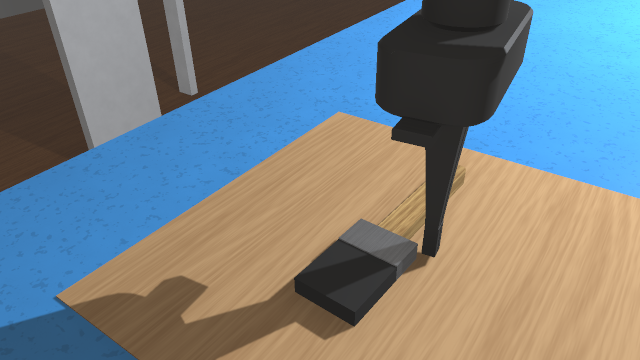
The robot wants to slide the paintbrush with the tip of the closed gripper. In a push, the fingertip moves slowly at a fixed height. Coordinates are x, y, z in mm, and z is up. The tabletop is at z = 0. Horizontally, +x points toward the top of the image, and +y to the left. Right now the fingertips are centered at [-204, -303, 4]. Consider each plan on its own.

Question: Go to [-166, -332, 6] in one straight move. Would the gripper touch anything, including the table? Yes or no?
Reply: No

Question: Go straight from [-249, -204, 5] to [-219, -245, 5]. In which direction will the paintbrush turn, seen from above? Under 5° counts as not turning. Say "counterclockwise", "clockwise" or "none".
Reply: none

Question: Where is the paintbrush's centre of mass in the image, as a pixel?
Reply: [388, 237]

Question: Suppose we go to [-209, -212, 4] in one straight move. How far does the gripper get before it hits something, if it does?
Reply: About 3 mm

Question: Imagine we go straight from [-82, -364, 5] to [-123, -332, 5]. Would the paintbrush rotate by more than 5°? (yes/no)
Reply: no

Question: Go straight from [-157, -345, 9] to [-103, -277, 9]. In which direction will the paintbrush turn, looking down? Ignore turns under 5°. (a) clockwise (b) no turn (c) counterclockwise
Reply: c

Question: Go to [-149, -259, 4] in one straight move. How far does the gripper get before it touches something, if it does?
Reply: About 15 mm

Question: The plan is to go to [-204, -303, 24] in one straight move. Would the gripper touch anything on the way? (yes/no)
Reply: no

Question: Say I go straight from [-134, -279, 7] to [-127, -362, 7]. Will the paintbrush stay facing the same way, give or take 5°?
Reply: No.

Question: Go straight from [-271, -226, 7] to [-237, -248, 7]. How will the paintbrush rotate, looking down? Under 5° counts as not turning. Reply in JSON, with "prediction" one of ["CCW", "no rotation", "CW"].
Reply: {"prediction": "no rotation"}

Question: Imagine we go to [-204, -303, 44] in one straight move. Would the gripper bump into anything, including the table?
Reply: No

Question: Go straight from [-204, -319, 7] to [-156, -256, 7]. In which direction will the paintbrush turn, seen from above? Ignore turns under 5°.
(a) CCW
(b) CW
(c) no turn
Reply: a

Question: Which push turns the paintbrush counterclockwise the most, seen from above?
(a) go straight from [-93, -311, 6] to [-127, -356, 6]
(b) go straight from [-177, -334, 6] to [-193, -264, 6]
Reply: (b)

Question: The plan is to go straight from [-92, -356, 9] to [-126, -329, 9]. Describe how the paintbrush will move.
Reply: It slides along with almost no turn.

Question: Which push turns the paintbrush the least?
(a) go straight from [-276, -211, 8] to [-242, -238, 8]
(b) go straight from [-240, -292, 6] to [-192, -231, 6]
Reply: (a)

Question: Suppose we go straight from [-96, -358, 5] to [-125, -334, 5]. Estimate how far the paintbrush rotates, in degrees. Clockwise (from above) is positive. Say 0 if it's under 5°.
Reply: 0
